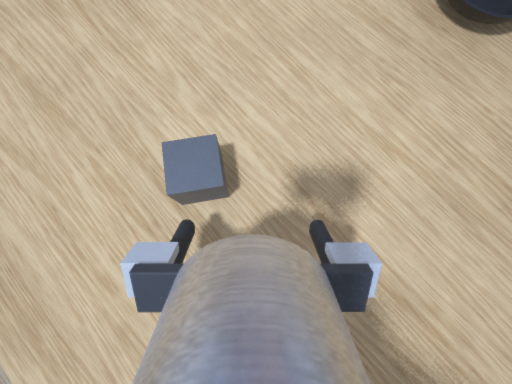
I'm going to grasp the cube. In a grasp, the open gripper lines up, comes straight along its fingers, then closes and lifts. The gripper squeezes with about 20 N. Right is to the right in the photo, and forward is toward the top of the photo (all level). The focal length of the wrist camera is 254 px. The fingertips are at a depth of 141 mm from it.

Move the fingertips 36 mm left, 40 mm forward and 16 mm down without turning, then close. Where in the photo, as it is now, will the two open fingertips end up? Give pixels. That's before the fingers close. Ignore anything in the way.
[148, 167] and [245, 168]

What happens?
It's held firmly, and lifts cleanly.

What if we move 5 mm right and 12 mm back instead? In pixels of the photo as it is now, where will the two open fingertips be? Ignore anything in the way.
[203, 249] and [319, 249]

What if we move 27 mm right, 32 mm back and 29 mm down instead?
[245, 281] and [344, 281]

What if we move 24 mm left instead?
[151, 227] and [265, 227]

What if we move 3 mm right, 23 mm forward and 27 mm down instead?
[209, 195] and [302, 196]
